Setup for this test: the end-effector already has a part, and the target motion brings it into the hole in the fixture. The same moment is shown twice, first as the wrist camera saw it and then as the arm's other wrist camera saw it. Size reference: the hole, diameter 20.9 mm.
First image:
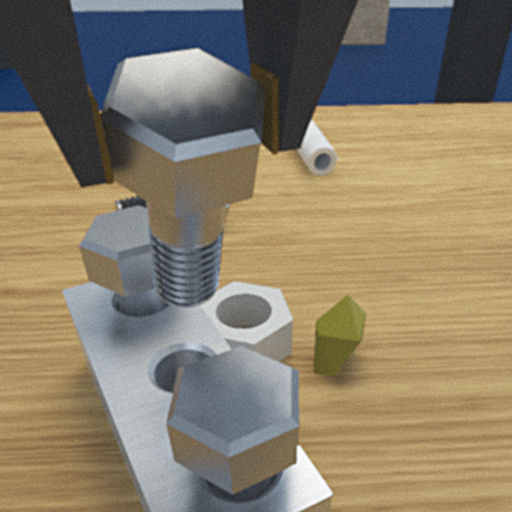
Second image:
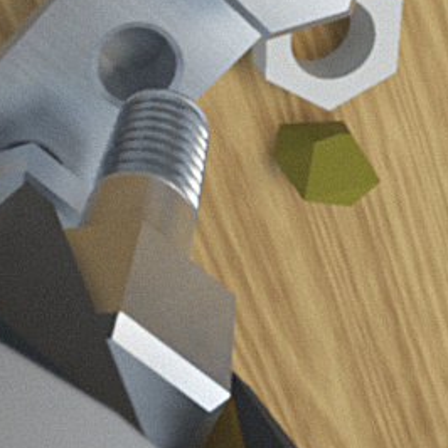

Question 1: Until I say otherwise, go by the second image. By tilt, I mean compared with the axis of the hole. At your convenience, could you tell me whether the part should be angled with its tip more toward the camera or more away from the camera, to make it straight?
Away
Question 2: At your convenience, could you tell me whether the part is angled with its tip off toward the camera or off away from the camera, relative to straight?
Toward
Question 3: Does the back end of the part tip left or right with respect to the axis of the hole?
Left
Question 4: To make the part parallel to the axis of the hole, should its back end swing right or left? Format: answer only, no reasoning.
Right
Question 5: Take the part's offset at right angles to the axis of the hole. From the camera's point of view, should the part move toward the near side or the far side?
Toward the near side.
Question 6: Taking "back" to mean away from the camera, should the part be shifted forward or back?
forward
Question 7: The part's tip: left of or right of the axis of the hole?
Right
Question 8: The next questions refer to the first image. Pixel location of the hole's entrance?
[184, 367]
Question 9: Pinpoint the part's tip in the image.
[186, 282]
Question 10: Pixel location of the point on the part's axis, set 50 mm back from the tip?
[187, 146]
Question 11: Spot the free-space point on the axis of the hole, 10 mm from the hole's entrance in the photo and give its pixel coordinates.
[180, 345]
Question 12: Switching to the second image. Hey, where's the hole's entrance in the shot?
[137, 67]
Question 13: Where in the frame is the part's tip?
[163, 126]
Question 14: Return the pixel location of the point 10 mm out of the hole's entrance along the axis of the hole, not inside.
[138, 79]
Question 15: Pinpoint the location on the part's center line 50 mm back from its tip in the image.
[111, 325]
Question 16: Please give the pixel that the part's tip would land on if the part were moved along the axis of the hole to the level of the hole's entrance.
[153, 77]
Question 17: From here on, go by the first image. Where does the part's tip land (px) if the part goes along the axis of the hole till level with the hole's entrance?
[197, 360]
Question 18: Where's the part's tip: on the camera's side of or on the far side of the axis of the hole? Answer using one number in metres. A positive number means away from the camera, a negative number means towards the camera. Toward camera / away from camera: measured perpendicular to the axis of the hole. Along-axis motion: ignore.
0.0021
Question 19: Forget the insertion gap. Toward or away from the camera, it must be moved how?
Toward the camera
